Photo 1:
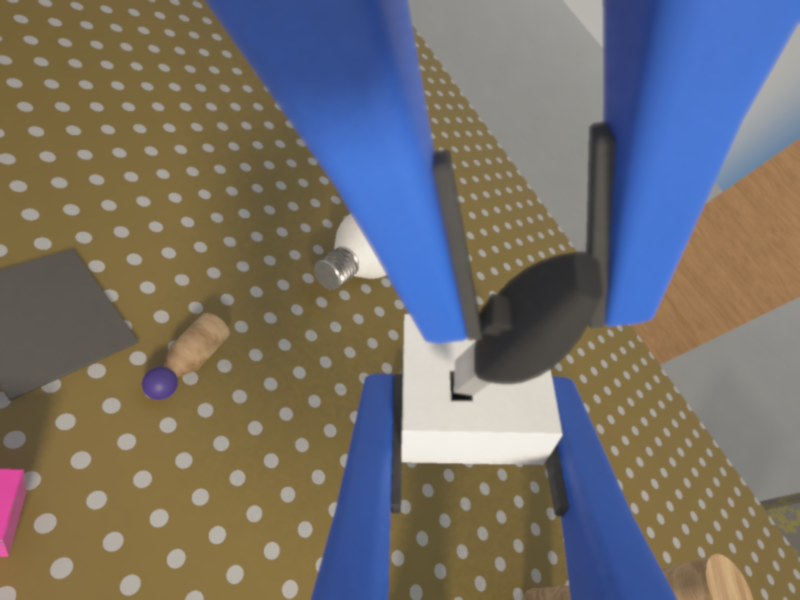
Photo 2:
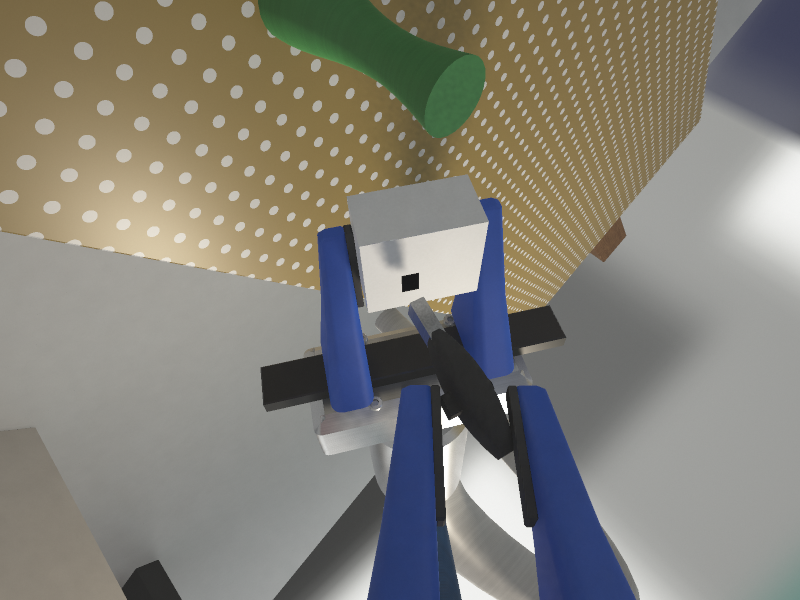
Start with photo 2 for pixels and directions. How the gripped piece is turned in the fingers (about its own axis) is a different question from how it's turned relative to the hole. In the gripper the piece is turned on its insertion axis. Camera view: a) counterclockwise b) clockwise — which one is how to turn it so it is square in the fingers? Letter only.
a
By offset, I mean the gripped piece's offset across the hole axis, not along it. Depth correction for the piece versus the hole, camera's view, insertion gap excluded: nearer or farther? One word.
nearer
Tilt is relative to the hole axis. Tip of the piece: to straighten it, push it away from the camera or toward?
Away
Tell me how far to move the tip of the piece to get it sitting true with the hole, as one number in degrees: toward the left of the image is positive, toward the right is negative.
-14°
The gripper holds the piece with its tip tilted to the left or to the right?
The tip is tilted to the left.
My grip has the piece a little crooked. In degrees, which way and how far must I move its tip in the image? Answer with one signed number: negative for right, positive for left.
-14°
